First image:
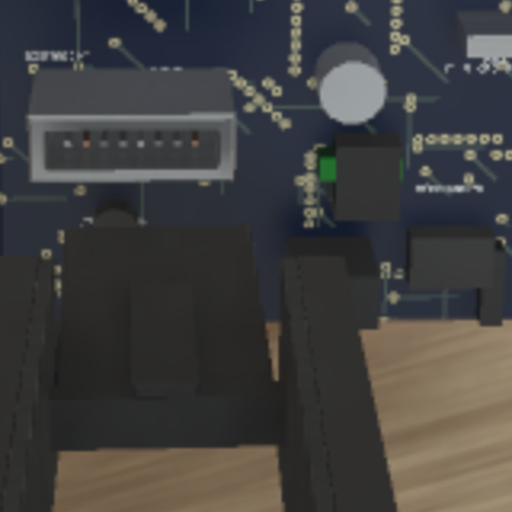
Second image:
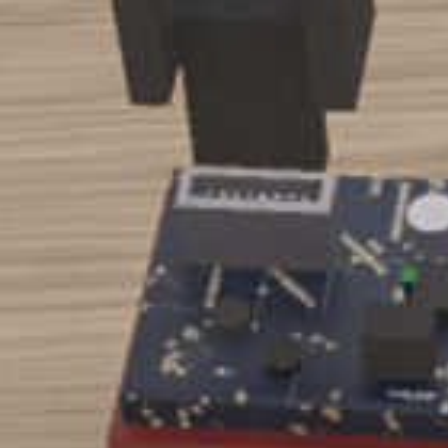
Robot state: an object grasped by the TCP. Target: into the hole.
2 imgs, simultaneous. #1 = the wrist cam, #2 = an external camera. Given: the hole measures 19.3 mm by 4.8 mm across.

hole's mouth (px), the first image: (131, 150)
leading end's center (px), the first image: (157, 244)
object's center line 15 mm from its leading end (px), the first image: (161, 332)
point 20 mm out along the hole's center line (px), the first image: (130, 251)
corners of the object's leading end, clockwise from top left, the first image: (64, 226), (249, 223), (249, 262), (65, 265)
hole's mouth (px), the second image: (255, 188)
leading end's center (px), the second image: (261, 160)
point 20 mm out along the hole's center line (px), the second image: (241, 82)
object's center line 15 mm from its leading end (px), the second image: (252, 79)
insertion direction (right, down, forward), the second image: [0.05, 0.60, 0.80]
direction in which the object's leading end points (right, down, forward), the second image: [0.04, 0.60, 0.80]
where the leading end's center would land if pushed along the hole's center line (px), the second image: (268, 214)
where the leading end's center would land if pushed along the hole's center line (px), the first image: (156, 192)

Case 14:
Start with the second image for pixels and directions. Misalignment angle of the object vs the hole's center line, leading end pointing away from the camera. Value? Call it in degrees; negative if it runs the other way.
0

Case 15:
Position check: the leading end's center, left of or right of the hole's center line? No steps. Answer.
right

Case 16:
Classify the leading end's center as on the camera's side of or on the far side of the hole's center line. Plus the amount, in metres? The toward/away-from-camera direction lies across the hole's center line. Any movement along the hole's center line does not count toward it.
0.0057 m to the camera's side
